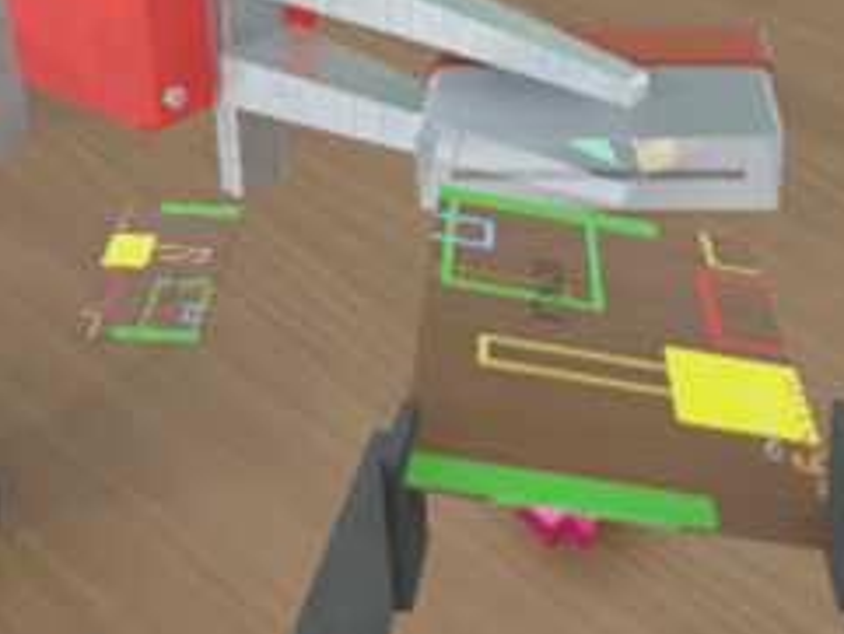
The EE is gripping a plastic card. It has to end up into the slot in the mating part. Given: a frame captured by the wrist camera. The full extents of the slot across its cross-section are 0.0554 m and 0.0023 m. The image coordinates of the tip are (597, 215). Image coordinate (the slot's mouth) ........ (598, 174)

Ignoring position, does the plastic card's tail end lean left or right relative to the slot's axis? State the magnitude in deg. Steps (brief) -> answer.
Tip at (597, 215)
50 mm back along its center line: (614, 362)
If it were straight, that would be at (590, 381)
The difference has a component of 22.5 px right
At about 7.23 px/mm, that's 22.5 / 7.23 = 3.1 mm
Its tail end leans asin(3.1 / 50) = 4° that way, so its tip points left
So: 4 deg right
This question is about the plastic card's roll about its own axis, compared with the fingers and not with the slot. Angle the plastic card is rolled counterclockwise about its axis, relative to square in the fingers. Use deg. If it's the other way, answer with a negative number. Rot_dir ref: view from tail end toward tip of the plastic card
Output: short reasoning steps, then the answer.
Across its tip, its midline runs from (447, 187) to (741, 242)
Square in the fingers, that would run from (445, 219) to (746, 211)
So it's rolled about 13° clockwise
So: -13
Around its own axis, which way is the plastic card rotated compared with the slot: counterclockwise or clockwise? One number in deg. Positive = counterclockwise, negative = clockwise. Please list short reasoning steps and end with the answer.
Across its tip, its midline runs from (447, 187) to (741, 242)
Matched to the slot, that would run from (445, 219) to (746, 211)
So it's rolled about 13° clockwise
So: -13
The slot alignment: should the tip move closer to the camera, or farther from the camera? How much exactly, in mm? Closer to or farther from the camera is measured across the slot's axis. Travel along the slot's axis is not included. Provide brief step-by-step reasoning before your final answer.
Tip at (597, 215), slot at (598, 174)
Gap along the axis ≈ 25.0 mm
Pushed straight in, it lands at (599, 153)
Its miss has a component of 21.0 px closer to the camera
Scale that way ≈ 4.89 px/mm
Offset = 21.0 / 4.89 = 4.3 mm
So: 4.3 mm farther
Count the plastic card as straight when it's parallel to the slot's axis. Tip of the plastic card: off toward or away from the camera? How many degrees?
Away, 4°
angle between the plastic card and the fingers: 5 deg
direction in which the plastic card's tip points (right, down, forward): [-0.07, -0.49, 0.87]
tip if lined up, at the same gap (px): (596, 237)
